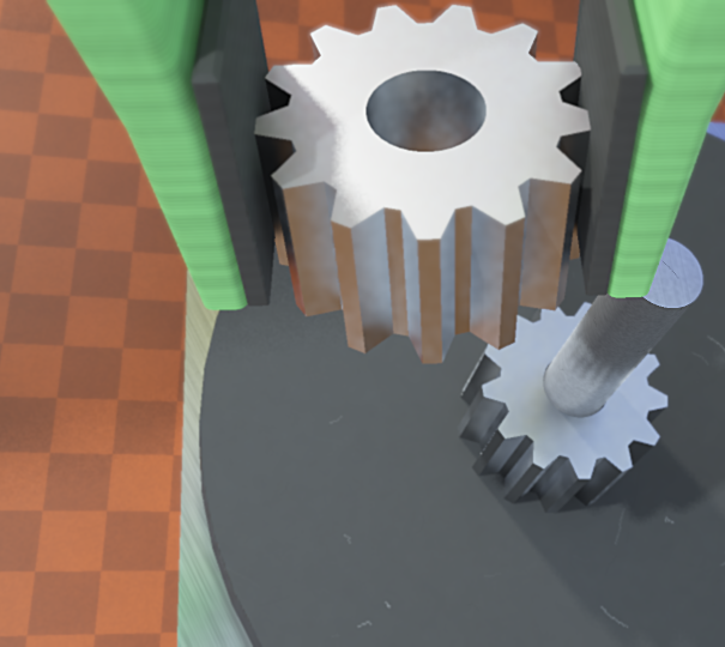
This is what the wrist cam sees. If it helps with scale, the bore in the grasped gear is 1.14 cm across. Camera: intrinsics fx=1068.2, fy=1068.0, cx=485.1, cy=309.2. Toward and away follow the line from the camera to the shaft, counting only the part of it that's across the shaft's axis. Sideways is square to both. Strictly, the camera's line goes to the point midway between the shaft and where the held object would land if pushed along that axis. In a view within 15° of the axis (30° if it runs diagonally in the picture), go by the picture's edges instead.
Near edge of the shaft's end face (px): (649, 301)
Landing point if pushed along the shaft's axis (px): (401, 318)
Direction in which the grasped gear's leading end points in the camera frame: [-0.02, 0.61, 0.79]
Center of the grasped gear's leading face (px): (429, 240)
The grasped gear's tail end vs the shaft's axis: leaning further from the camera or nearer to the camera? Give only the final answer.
Further
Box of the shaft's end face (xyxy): [626, 236, 702, 307]
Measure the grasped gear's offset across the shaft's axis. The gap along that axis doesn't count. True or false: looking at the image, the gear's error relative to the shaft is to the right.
False
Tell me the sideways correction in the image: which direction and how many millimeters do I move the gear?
Right, 26 mm
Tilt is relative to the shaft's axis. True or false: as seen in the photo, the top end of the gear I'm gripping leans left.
True
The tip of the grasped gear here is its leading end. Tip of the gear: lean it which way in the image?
Left
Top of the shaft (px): (664, 271)
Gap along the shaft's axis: 1.9 cm
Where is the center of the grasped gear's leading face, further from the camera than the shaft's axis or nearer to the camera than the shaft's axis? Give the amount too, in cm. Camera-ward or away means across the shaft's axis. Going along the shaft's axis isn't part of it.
Nearer, 2.7 cm
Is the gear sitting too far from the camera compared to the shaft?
No
